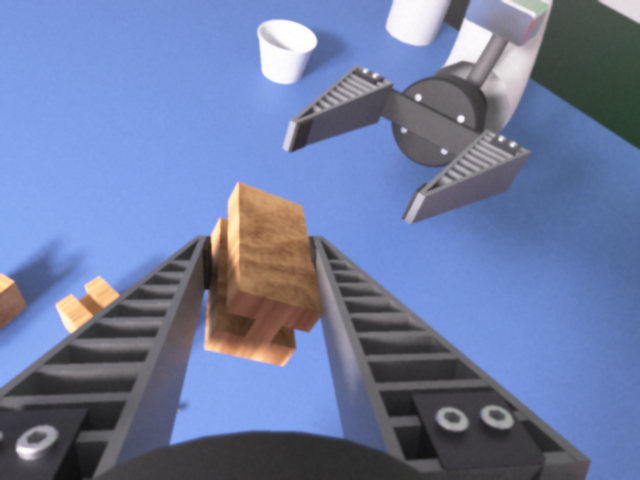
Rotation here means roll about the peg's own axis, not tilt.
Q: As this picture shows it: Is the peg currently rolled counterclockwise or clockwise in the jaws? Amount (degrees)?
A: clockwise, 25°
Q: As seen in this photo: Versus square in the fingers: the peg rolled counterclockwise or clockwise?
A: clockwise
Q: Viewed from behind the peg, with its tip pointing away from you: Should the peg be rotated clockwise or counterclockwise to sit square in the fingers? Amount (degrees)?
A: counterclockwise, 25°
